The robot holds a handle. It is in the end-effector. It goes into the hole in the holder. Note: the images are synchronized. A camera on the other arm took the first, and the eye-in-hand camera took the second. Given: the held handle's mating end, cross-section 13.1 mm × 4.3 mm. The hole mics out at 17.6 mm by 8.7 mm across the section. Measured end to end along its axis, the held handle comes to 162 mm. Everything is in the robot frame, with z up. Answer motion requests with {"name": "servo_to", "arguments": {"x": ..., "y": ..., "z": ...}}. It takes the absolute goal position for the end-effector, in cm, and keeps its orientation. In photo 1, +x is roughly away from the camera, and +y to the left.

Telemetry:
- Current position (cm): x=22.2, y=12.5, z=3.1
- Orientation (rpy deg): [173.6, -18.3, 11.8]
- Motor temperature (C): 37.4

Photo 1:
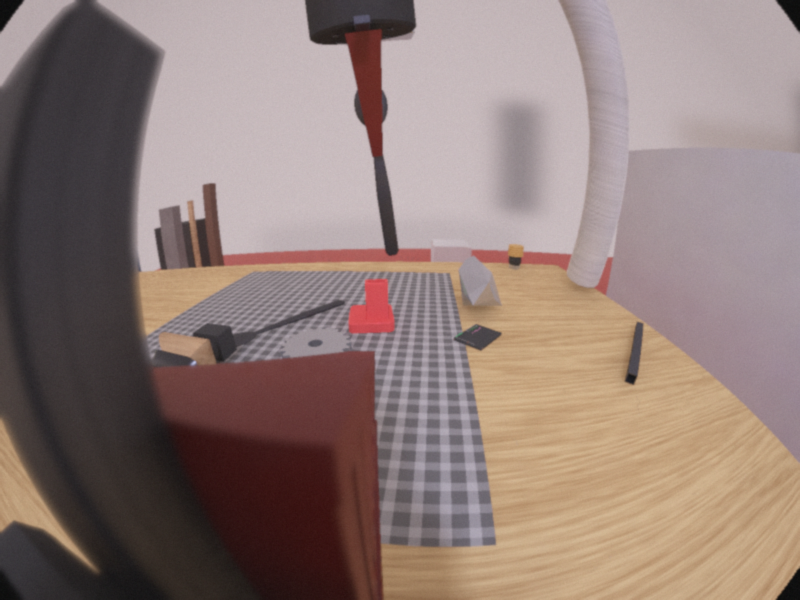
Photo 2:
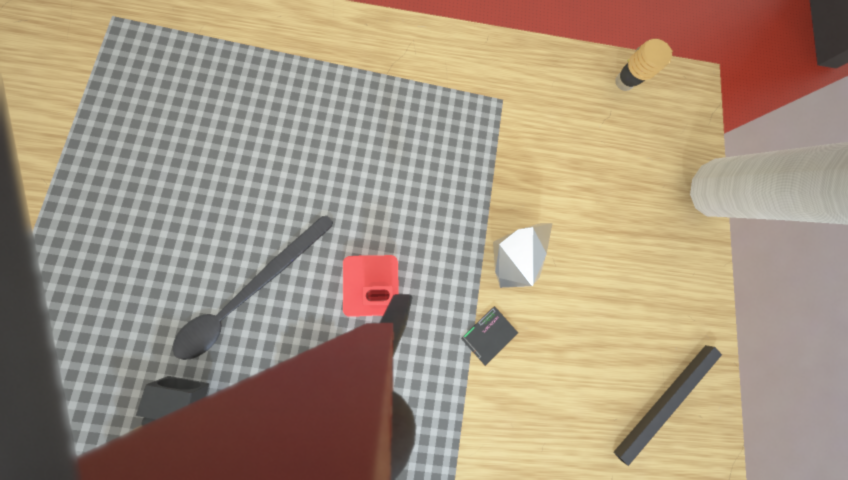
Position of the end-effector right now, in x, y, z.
x=22.2, y=12.5, z=3.1
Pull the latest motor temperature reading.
37.4 C
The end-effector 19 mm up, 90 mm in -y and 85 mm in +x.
{"name": "servo_to", "arguments": {"x": 30.7, "y": 3.5, "z": 5.0}}
